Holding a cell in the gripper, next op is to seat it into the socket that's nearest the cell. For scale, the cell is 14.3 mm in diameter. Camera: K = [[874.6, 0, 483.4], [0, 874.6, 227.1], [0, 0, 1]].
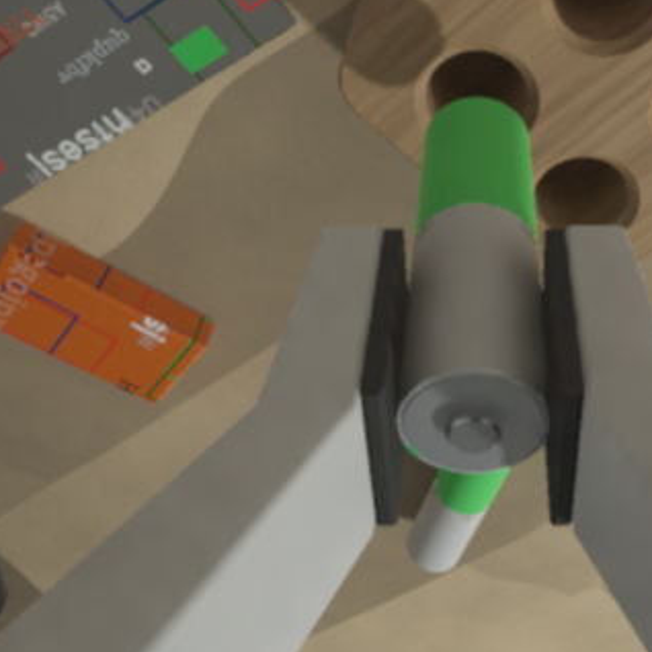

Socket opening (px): x=476, y=102
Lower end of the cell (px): x=476, y=142
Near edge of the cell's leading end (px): x=477, y=95
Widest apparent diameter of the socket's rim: 104 px
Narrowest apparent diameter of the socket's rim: 92 px
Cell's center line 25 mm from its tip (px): x=475, y=255
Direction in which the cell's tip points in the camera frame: [0.00, -0.60, 0.80]
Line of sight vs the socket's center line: 28 degrees
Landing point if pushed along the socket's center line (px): x=477, y=102
